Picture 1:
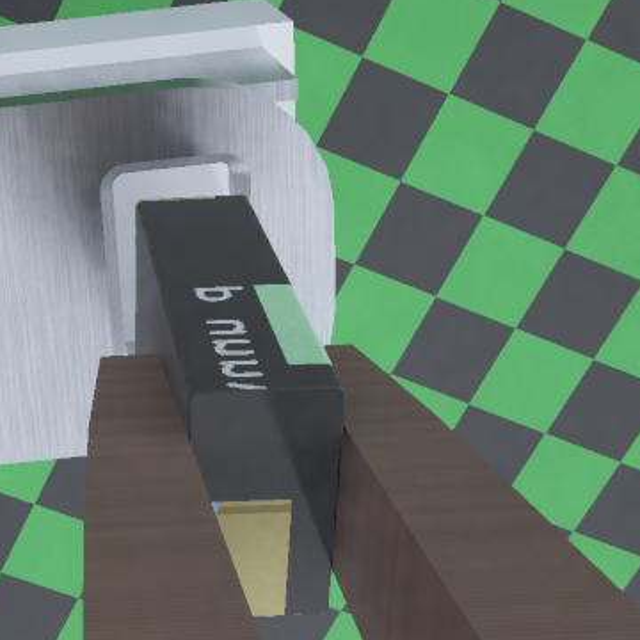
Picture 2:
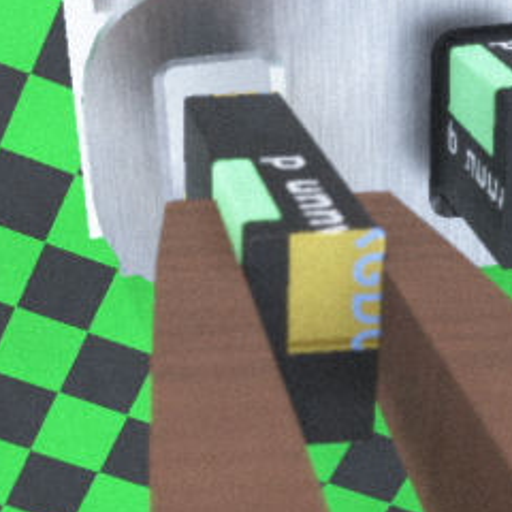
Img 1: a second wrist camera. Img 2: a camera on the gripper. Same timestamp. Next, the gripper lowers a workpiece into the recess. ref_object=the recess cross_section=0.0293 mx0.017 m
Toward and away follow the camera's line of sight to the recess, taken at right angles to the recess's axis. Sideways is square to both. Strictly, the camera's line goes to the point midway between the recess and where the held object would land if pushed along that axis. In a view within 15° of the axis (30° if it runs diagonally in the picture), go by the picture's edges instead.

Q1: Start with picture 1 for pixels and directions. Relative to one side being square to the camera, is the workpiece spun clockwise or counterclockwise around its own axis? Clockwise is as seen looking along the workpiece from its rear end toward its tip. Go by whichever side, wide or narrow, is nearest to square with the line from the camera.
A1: Clockwise
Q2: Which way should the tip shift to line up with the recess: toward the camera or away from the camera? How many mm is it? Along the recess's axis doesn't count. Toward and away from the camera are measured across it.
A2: Away, 0.5 mm
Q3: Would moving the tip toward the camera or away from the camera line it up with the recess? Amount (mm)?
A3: Away, 0.5 mm
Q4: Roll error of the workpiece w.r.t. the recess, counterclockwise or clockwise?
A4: Clockwise
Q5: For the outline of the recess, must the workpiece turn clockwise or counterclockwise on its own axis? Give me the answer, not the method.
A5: Counterclockwise
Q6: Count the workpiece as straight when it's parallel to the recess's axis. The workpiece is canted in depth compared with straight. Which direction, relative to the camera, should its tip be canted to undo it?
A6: Away from the camera
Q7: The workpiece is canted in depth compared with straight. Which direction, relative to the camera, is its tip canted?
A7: Toward the camera
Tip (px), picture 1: [189, 289]
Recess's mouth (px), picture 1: [179, 269]
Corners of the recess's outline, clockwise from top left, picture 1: [113, 178], [235, 165], [242, 355], [127, 367]
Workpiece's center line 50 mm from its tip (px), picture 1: [259, 499]
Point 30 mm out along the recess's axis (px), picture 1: [218, 360]
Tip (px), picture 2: [231, 175]
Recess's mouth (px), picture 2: [223, 151]
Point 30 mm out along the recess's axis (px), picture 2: [255, 235]
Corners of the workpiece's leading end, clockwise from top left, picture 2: [182, 95], [280, 89], [277, 251], [185, 257]
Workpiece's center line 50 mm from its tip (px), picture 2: [310, 337]
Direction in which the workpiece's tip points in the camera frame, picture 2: [-0.04, -0.33, 0.94]
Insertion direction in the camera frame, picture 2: [-0.02, -0.37, 0.93]
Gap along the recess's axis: 8.7 mm
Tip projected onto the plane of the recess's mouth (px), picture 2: [223, 154]
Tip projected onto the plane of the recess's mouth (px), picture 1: [179, 266]
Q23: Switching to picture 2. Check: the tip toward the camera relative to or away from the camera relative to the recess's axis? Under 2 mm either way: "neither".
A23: neither
